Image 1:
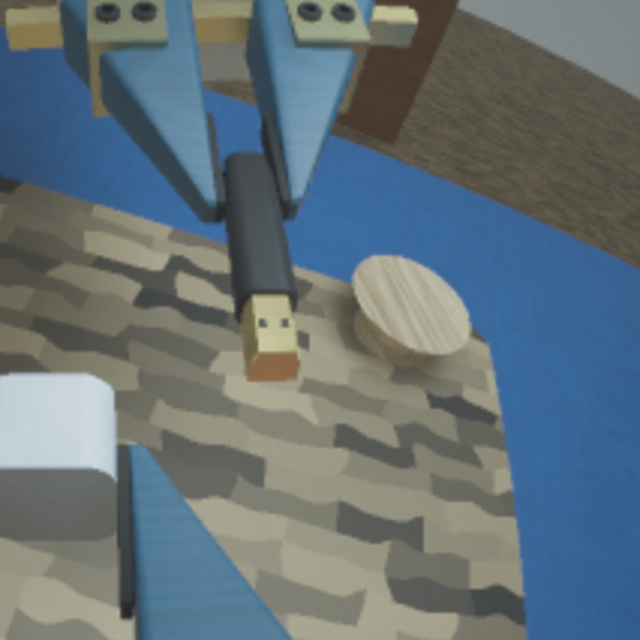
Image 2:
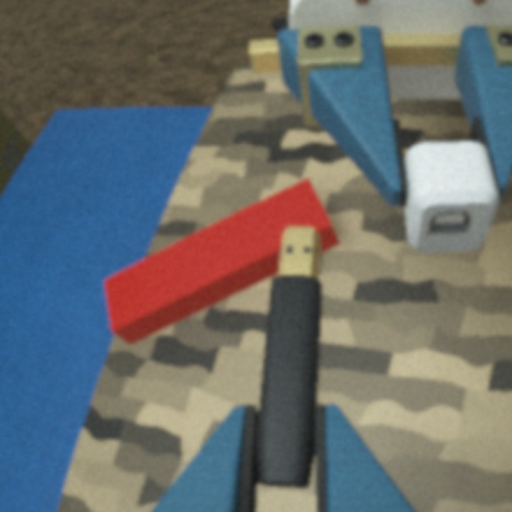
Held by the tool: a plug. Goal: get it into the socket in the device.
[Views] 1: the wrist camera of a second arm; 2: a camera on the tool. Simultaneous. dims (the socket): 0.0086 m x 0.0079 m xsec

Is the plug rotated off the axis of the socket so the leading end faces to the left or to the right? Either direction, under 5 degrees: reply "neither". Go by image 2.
neither

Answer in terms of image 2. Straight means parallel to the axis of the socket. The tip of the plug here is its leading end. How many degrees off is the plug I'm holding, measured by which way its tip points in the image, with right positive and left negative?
3.7°

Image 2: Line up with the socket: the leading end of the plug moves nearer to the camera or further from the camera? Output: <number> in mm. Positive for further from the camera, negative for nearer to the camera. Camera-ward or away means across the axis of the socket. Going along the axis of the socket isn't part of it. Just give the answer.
5.0

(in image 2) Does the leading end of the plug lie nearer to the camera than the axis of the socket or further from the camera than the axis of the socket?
Nearer

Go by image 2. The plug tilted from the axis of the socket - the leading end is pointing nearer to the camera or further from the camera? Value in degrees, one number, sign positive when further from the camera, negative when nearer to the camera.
-0.1
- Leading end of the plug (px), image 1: (274, 367)
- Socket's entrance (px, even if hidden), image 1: (57, 403)
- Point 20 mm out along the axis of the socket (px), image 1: (61, 305)
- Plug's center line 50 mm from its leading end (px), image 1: (245, 173)
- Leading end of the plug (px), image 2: (301, 236)
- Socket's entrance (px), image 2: (450, 222)
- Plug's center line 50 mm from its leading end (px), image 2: (284, 476)
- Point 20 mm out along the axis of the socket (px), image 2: (463, 302)
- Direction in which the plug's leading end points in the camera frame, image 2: [0.03, -0.86, 0.51]
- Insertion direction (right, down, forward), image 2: [-0.04, -0.85, 0.52]
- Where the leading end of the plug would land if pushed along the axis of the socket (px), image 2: (301, 221)
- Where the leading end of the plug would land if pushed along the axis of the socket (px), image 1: (278, 386)

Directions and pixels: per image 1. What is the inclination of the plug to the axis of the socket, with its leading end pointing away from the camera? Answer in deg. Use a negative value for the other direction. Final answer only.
-0.7
